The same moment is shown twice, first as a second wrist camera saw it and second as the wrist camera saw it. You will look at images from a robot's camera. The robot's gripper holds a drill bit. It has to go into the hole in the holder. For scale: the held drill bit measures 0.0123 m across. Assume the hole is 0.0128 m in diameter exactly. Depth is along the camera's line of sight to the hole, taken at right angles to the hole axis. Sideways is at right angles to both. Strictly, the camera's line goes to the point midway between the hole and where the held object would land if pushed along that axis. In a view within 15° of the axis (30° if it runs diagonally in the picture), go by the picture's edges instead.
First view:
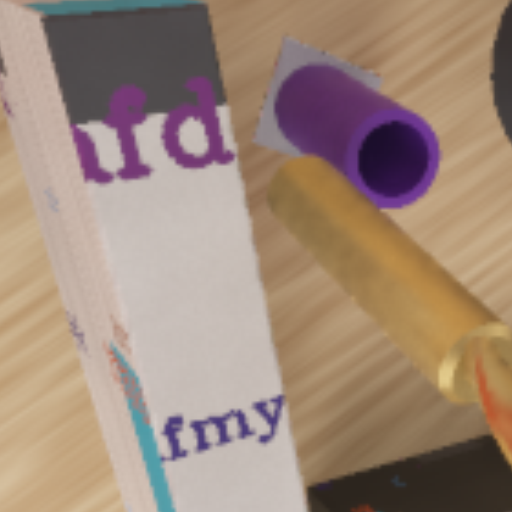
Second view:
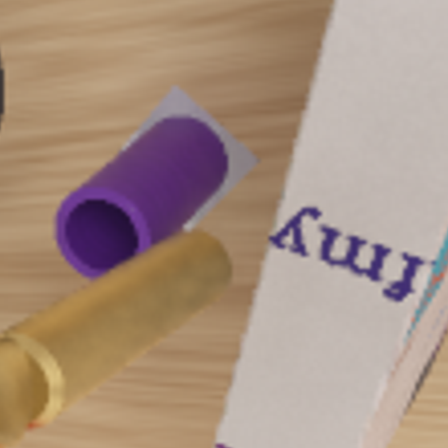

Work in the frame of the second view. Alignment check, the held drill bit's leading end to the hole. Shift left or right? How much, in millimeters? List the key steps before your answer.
Leading end at [196, 266], hole at [101, 236]
Gap along the axis ≈ 1.9 mm
Pushed straight in, it lands at [200, 261]
Its miss has a component of 88.5 px right
Scale that way ≈ 6.33 px/mm
Offset = 88.5 / 6.33 = 14.0 mm
Answer: 14.0 mm left
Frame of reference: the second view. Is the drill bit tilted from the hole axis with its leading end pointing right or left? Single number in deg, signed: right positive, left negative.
8
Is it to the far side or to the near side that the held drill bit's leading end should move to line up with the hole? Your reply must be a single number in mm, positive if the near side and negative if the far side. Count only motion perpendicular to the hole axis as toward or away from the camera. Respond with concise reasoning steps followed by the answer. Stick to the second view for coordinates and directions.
The second view: leading end at [196, 266], hole at [101, 236]
The first view: leading end at [301, 189], hole at [394, 159]
Let g be the gap along the axis, d the offset away from the second view's camera, and s the offset to the right in the second view
s ≈ 14.0 mm
In the second view it looks -7.2 mm out along the axis: 0.57 g + 0.82 d - 0.05 s = -7.2
In the first view it looks 12.0 mm across the axis (down is positive): -0.98 d + 0.21 s = 12.0
Solving: g = 1.9 mm, d = -9.2 mm
Answer: -9.2
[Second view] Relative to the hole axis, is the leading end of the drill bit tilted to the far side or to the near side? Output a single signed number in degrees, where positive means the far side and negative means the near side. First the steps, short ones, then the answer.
If it were straight, the drill bit would be seen about 33° from end-on
It's seen about 27° from end-on
Its tail end leans 33 - 27 = 6° to the near side, so its leading end points to the far side
Answer: 6
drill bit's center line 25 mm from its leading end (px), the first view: [377, 263]
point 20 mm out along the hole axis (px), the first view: [448, 196]
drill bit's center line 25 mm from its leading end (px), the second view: [122, 313]
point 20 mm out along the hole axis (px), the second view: [43, 289]
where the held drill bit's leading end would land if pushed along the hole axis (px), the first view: [297, 185]
